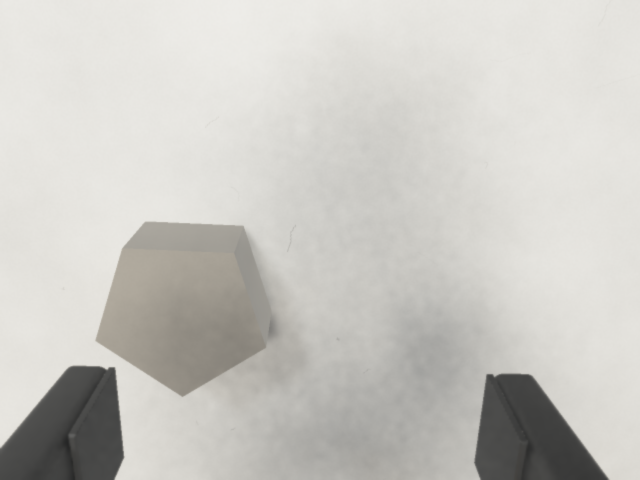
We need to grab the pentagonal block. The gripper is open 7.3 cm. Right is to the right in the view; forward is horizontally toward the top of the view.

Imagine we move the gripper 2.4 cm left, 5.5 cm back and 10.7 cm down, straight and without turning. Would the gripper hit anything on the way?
Yes

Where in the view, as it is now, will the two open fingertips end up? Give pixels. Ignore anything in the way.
(157, 366) and (339, 370)

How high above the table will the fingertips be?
2.1 cm

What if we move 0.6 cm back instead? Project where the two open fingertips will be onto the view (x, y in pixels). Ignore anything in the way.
(124, 439) and (476, 445)

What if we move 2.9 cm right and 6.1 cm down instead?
(281, 288) and (524, 293)
